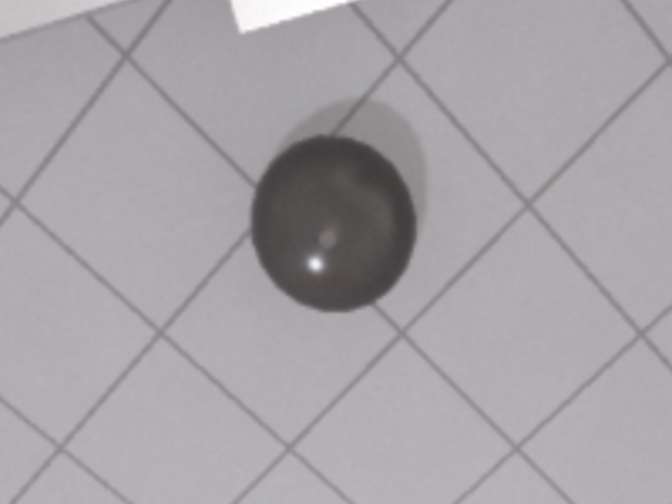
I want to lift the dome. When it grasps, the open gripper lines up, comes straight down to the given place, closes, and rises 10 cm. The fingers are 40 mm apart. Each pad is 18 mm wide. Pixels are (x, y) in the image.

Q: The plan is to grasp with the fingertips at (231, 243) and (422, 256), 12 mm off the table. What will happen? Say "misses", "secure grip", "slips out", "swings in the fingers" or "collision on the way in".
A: slips out
